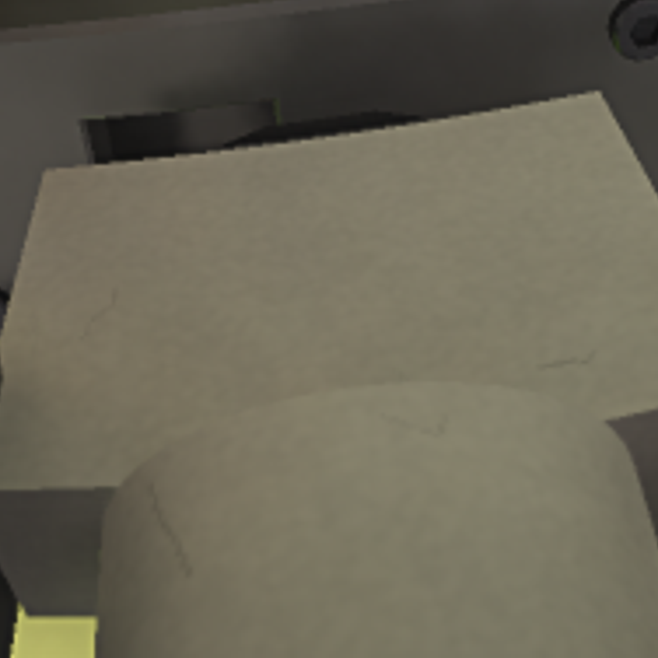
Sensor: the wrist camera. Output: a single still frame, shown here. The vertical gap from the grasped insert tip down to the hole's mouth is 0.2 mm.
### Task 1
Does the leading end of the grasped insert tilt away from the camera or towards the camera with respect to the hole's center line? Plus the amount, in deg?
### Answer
0°

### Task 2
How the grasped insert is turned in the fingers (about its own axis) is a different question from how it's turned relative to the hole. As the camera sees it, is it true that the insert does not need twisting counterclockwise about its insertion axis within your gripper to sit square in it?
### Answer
Yes

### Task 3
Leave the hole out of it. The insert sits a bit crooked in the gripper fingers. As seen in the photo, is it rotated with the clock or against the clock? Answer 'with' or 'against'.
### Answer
against

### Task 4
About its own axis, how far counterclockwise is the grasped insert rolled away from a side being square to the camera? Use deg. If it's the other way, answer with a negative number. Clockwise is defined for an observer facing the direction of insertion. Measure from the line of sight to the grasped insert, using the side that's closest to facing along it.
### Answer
1

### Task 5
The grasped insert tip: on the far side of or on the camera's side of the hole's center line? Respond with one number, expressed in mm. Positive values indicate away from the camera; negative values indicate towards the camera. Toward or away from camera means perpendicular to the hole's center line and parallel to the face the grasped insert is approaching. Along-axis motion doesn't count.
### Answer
-1.2

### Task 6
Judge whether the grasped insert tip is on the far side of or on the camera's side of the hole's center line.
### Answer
Camera's side

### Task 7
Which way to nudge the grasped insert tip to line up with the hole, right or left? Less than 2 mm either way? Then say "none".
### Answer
Left

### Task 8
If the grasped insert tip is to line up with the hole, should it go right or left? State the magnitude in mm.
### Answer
Left, 10.0 mm

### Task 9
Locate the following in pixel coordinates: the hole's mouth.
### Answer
[187, 163]

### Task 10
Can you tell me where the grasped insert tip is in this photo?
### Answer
[324, 146]

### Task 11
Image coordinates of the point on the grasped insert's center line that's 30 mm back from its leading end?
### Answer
[363, 463]

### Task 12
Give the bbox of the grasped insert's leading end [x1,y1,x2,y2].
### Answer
[266, 110, 381, 181]

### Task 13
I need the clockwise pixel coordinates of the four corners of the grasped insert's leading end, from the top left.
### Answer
[266, 126], [375, 110], [381, 166], [275, 181]

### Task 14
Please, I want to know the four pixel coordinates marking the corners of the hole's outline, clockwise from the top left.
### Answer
[84, 122], [273, 103], [287, 201], [106, 218]

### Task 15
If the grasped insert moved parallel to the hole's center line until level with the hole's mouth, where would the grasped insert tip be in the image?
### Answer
[324, 145]
